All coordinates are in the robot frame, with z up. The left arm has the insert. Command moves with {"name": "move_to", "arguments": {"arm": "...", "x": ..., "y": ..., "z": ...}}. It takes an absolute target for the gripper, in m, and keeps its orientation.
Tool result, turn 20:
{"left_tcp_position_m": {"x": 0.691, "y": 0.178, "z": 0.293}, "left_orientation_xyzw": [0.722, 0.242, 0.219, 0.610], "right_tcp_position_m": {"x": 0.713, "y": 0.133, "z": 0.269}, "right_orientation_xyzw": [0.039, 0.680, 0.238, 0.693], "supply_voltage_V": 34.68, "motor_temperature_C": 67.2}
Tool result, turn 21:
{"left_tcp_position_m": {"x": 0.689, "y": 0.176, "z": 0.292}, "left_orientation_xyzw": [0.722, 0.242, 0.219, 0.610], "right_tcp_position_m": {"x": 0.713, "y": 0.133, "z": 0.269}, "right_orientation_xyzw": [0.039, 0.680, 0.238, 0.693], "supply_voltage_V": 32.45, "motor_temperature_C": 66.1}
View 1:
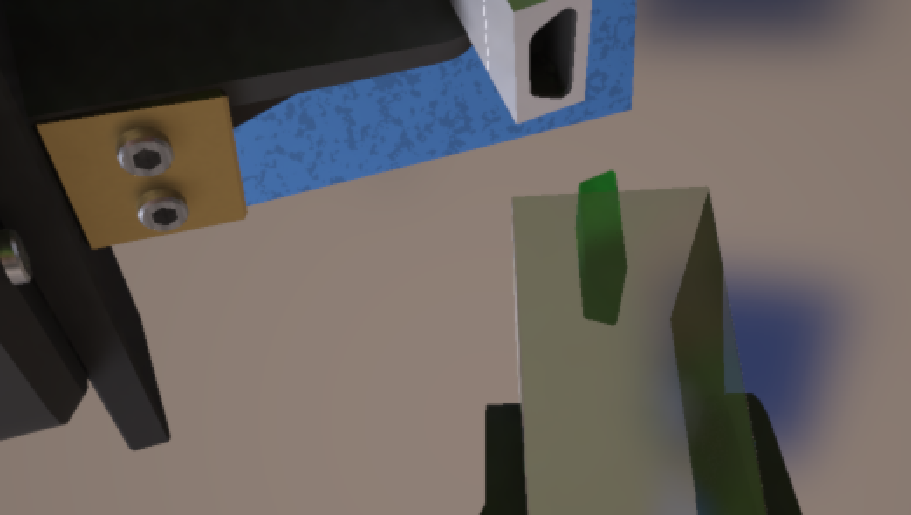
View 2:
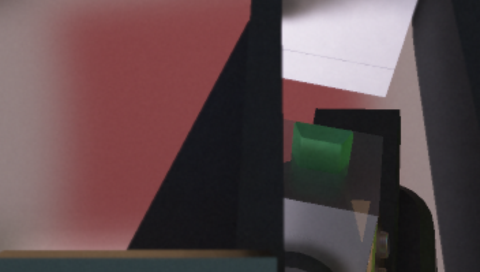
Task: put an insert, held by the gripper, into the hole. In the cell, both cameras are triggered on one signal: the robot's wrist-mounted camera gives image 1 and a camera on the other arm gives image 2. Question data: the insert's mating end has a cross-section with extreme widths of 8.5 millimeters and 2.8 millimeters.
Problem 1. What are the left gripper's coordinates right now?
{"x": 0.689, "y": 0.176, "z": 0.292}
